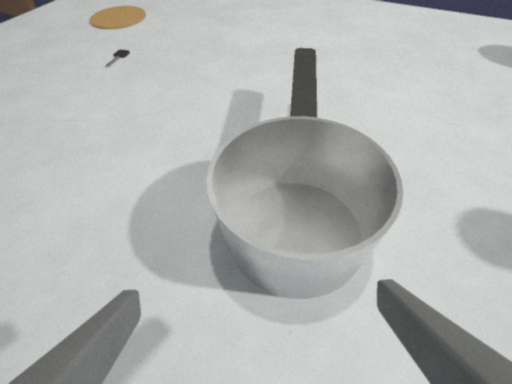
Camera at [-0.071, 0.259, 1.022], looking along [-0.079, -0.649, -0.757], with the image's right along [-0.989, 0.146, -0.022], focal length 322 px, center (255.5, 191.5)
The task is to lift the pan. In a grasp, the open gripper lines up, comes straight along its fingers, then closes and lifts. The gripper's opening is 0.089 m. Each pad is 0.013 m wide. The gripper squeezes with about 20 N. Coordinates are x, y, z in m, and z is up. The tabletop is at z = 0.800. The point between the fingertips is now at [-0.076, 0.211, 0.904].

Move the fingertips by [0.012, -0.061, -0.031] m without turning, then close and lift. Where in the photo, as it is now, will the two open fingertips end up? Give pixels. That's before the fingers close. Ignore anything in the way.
[143, 223] and [299, 217]

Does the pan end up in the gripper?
No.
